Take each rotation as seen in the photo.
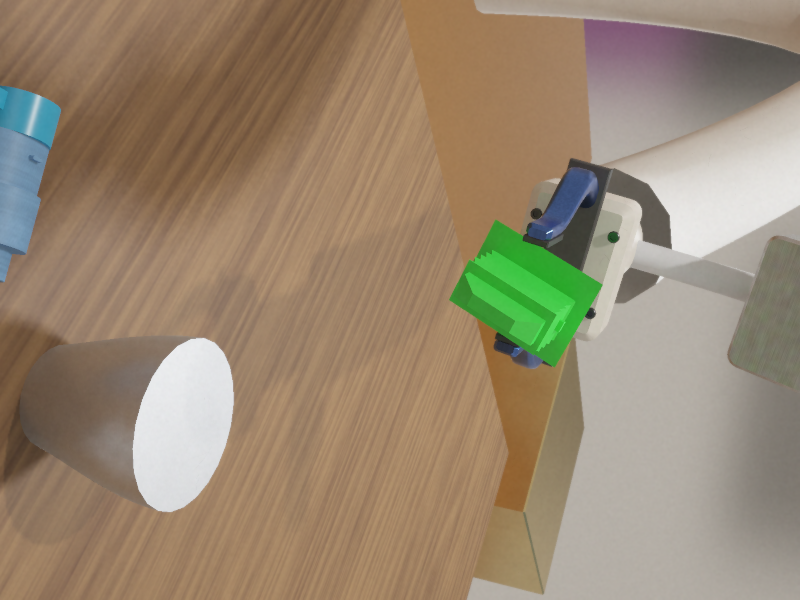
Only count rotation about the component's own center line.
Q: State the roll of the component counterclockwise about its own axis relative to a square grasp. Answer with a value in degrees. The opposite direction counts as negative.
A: -13
